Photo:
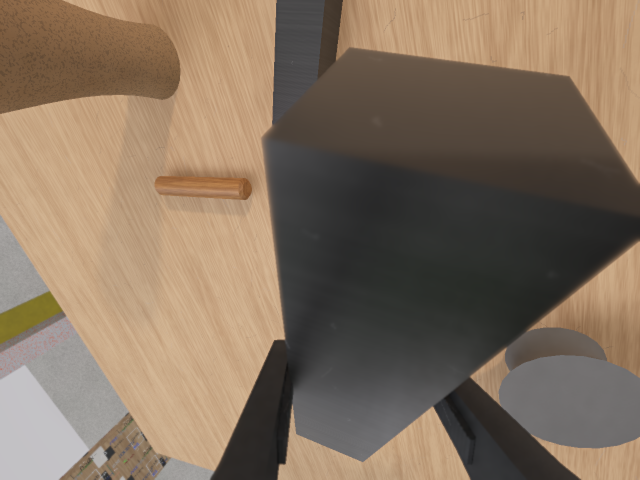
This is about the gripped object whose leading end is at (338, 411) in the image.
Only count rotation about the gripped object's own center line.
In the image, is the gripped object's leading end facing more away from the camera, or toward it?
away
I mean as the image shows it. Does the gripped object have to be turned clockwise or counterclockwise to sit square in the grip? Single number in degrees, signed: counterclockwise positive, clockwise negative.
19
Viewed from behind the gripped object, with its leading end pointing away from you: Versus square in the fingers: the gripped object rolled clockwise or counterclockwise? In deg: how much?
19° clockwise
